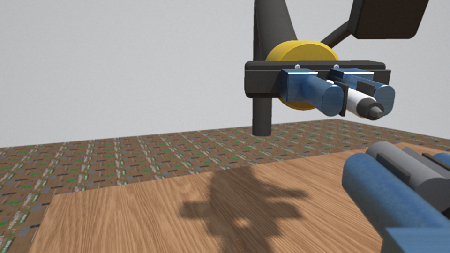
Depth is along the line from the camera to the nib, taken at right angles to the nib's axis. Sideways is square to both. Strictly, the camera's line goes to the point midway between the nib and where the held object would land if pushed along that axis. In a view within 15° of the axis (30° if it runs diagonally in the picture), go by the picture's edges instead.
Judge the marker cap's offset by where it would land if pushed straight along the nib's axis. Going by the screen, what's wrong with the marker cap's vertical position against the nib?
It's low
